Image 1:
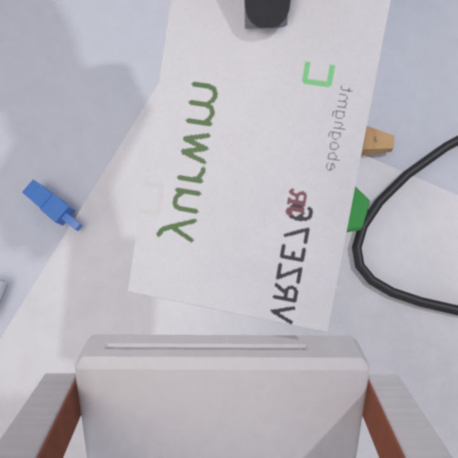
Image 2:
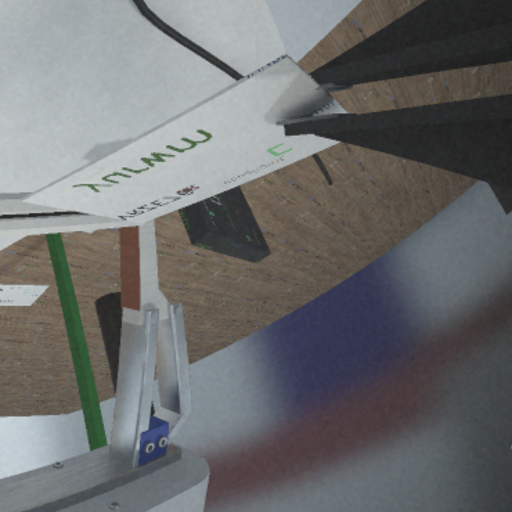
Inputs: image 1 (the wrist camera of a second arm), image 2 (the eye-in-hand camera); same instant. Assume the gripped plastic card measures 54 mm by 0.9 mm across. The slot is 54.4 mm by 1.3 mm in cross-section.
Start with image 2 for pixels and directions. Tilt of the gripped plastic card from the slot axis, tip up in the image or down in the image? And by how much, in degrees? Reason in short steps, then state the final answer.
Tip at [87, 212]
50 mm back along its center line: [213, 156]
If it were straight, that would be at [205, 205]
The difference has a component of 49.5 px up in the image
At about 3.99 px/mm, that's 49.5 / 3.99 = 12.4 mm
Its rear end leans asin(12.4 / 50) = 14° that way, so its tip points down in the image
Answer: Down, 14°

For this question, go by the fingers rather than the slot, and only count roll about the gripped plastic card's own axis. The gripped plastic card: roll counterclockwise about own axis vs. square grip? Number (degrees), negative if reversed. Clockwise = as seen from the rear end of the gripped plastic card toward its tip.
-16

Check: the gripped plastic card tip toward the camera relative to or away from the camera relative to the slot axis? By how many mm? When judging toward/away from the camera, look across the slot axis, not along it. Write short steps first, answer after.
Image 2: tip at [87, 212], slot at [56, 213]
Image 1: tip at [224, 311], slot at [206, 346]
Let g be the gap along the axis, d the offset away from image 2's camera, and s the offset downward in image 2
s ≈ 0.0 mm
In image 2 it looks 10.2 mm out along the axis: 0.54 g + 0.84 d = 10.2
In image 1 it looks 8.9 mm out along the axis: 0.8 g - 0.03 d - 0.59 s = 8.9
Solving: g = 11.3 mm, d = 4.9 mm
Answer: Away, 4.9 mm

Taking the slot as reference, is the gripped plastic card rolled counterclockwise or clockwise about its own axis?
Clockwise

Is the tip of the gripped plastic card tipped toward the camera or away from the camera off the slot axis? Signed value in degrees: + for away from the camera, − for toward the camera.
-9

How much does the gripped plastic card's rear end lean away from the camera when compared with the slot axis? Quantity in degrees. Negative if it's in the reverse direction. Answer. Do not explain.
9
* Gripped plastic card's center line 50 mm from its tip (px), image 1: [256, 122]
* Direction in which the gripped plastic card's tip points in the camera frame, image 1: [-0.16, 0.98, 0.08]
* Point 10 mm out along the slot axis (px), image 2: [73, 213]
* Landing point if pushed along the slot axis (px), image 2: [68, 213]
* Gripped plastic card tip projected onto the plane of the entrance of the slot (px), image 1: [224, 347]

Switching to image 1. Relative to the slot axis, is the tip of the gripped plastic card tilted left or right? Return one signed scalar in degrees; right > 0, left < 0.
-9

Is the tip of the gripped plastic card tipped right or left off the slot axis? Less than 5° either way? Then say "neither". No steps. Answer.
Left

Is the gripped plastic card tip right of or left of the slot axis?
Right
